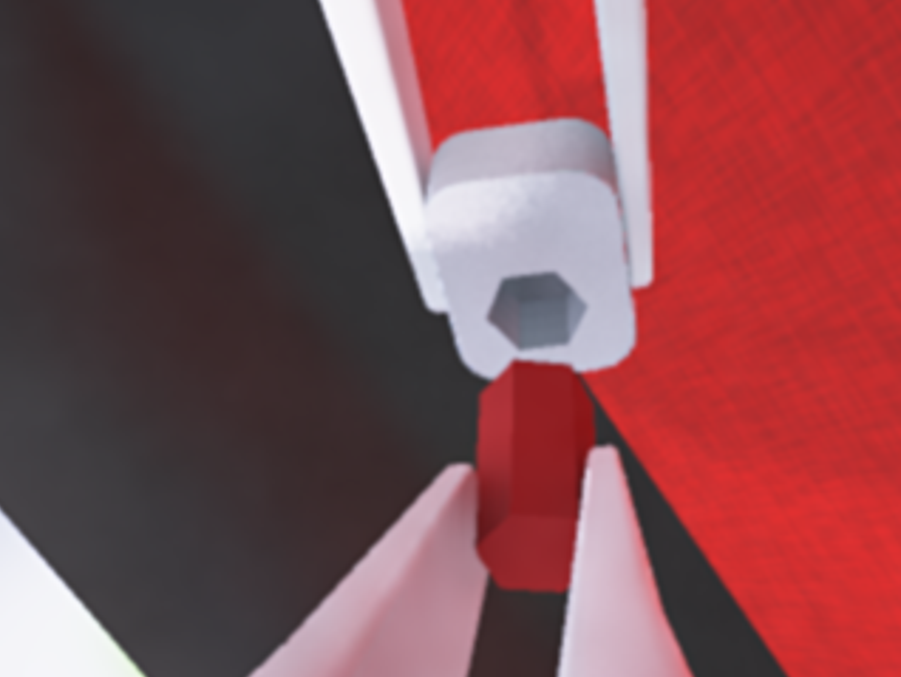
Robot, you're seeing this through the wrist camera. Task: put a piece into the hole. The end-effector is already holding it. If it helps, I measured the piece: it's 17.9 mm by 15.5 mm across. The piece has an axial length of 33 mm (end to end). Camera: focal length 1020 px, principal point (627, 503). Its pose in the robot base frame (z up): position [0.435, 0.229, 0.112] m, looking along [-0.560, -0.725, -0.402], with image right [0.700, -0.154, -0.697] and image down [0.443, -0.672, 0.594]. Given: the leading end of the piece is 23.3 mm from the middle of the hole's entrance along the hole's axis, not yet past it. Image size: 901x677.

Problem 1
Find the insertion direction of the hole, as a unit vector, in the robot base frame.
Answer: [-0.75, 0.00, -0.66]

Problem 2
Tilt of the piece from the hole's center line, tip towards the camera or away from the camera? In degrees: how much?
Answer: 0.0°

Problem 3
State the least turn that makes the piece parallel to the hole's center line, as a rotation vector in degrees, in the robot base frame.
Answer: [0, 0, 0]

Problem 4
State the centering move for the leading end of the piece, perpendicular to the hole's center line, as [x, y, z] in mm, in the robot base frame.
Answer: [0.0, 0.0, 0.0]

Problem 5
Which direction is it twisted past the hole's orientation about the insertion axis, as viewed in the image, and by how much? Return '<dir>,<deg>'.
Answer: clockwise,15.9

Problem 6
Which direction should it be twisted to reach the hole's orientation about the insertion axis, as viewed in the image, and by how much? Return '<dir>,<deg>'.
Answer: counterclockwise,15.9
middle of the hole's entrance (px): (536, 312)
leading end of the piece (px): (537, 399)
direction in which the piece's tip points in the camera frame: [-0.06, -0.73, 0.69]
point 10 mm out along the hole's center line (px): (537, 347)
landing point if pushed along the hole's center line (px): (536, 312)
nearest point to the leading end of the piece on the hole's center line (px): (537, 399)
